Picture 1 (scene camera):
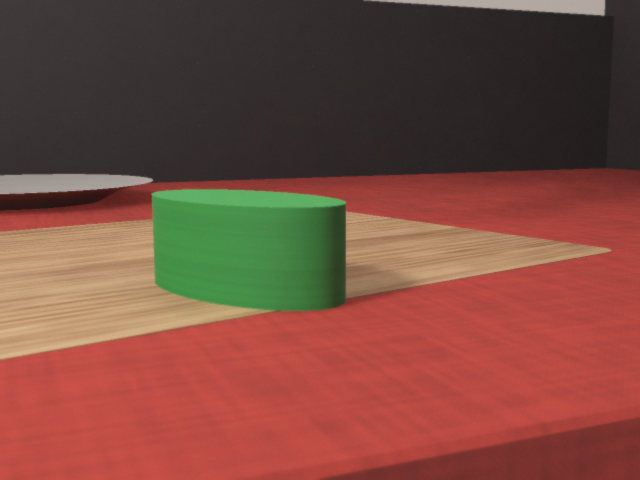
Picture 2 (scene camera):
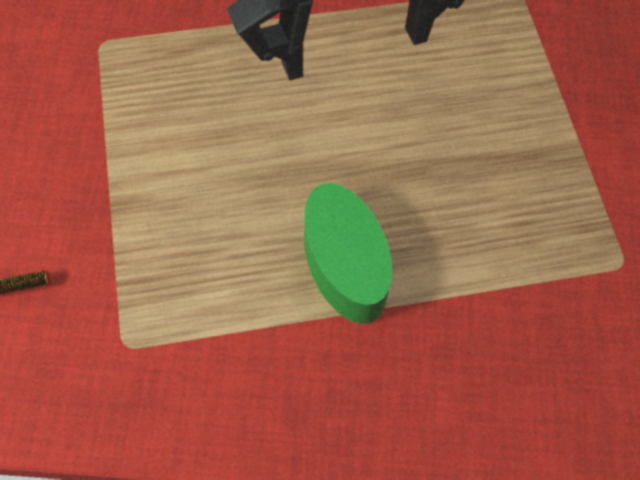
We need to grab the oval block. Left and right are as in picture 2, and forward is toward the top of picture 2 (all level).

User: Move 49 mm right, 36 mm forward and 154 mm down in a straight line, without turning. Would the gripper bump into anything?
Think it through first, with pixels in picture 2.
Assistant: Path of the gripper's tip: (355, 51) to (407, 150)
Height above the table: 203 mm to 49 mm
Nothing is in the way.
Answer: No.
